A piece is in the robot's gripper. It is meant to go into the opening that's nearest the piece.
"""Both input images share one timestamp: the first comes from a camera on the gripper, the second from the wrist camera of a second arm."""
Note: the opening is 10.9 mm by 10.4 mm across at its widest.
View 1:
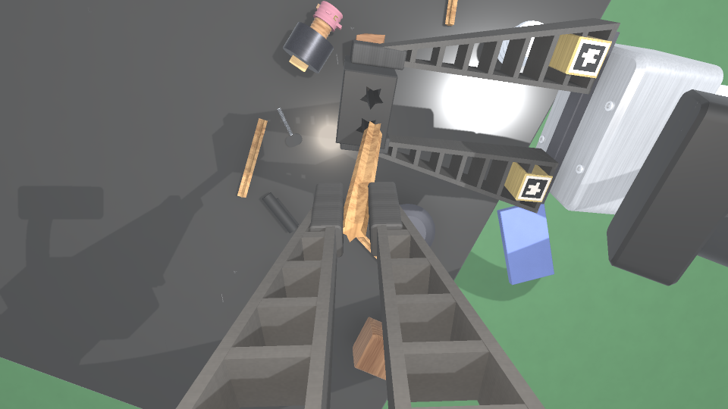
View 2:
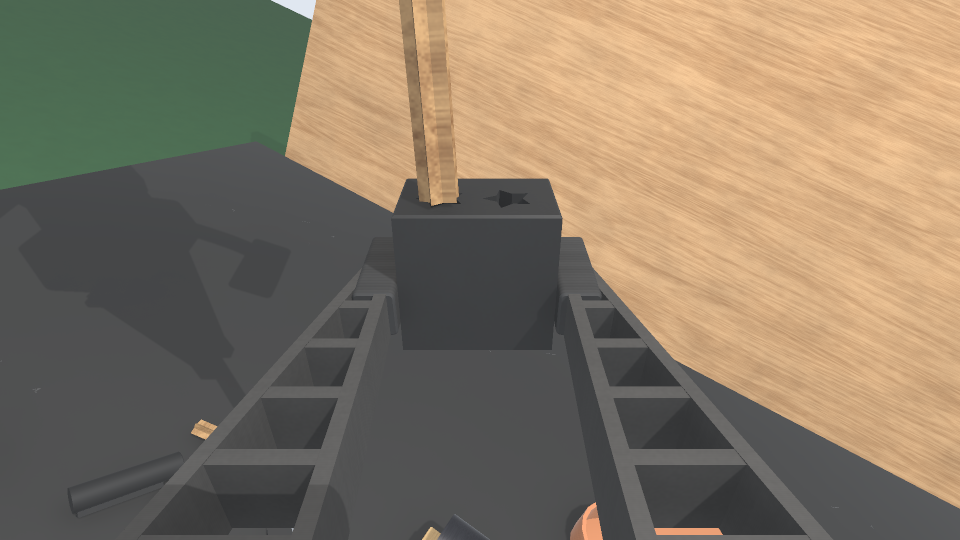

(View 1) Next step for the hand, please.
Tilt the piece's tail end 7.5° right, pivoting on its tip. Turn it 2.2° counterclockwise, as seen from its tail end. Move the piece 3.0 mm left and 0.7 mm toward the camera. Then push it straight in.
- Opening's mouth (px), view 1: (367, 128)
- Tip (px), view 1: (373, 129)
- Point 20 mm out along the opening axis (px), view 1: (369, 144)
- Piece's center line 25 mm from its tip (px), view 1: (369, 151)
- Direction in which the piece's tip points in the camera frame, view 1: [0.10, -0.54, 0.83]
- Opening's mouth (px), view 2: (441, 198)
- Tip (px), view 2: (440, 200)
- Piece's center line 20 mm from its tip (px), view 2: (432, 101)
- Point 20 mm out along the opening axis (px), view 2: (437, 104)
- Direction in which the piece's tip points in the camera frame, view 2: [0.06, 0.92, 0.38]
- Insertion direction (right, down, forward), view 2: [0.00, 0.87, 0.49]
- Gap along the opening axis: 0.8 mm
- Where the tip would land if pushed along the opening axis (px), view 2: (440, 203)
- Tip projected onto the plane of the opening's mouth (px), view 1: (373, 128)
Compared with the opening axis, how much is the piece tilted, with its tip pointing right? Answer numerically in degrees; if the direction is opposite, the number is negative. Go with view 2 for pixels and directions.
2.6
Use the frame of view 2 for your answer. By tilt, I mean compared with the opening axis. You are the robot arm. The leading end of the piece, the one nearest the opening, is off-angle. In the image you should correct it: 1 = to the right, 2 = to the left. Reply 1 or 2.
2
